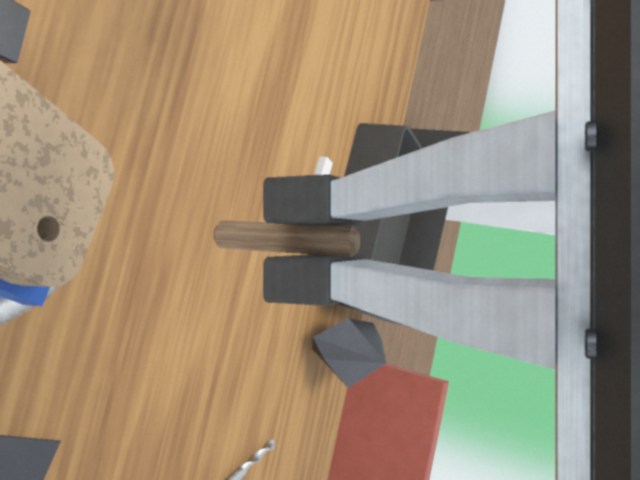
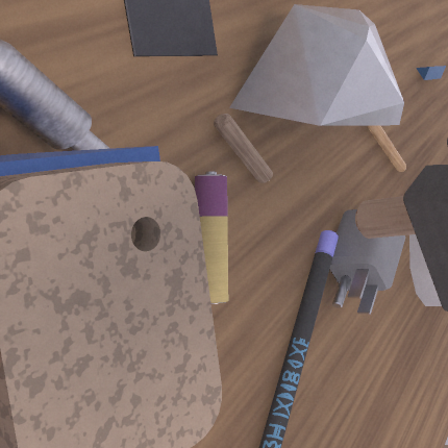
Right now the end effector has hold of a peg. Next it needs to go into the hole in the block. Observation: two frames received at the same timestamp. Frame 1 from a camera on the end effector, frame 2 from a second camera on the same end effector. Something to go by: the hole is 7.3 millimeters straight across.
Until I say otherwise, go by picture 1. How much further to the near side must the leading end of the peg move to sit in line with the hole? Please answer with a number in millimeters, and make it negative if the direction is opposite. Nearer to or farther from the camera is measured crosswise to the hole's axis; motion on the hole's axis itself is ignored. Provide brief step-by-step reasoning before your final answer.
Picture 1: tip at x=218, y=234, hole at x=48, y=228
Picture 2: tip at x=362, y=219, hole at x=146, y=234
Let g be the gap along the axis, d the offset away from picture 1's camera, and s the offset downward in picture 1
s ≈ 1.8 mm
In picture 1 it looks 36.5 mm out along the axis: 0.63 g + 0.78 d - 0.01 s = 36.5
In picture 2 it looks 34.8 mm out along the axis: 0.64 g - 0.48 d + 0.6 s = 34.8
Solving: g = 54.7 mm, d = 2.7 mm
So: 2.7
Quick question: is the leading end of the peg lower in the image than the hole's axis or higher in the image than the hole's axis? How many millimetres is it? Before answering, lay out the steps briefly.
Tip at x=218, y=234, hole at x=48, y=228
Gap along the axis ≈ 54.6 mm
Pushed straight in, it lands at x=57, y=235
Its miss has a component of 6.3 px toward the bottom of the picture
Scale that way ≈ 3.56 px/mm
Offset = 6.3 / 3.56 = 1.8 mm
So: Lower, 1.8 mm
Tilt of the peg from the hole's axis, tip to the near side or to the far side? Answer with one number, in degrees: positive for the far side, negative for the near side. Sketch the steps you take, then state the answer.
If it were straight, the peg would be seen about 55° from end-on
It's seen about 59° from end-on
Its back end leans 59 - 55 = 4° to the far side, so its tip points to the near side
So: -4
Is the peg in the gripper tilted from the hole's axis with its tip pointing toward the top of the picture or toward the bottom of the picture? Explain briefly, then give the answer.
Tip at x=218, y=234
30 mm back along its center line: x=335, y=240
If it were straight, that would be at x=332, y=233
The difference has a component of 7.4 px toward the bottom of the picture
At about 4.52 px/mm, that's 7.4 / 4.52 = 1.6 mm
Its back end leans asin(1.6 / 30) = 3° that way, so its tip points toward the top of the picture
So: Up
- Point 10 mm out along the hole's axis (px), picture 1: x=74, y=228
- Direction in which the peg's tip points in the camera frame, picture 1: [-0.94, -0.05, 0.34]
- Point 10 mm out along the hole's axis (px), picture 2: x=181, y=234
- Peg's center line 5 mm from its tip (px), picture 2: x=386, y=217
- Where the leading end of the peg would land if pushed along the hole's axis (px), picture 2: x=145, y=218
